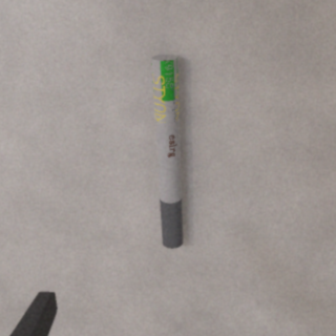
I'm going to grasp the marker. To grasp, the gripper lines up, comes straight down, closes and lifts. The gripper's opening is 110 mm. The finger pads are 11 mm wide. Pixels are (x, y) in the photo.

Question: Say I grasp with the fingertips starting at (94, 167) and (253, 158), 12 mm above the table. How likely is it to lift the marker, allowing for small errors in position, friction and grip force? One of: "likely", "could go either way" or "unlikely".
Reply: could go either way
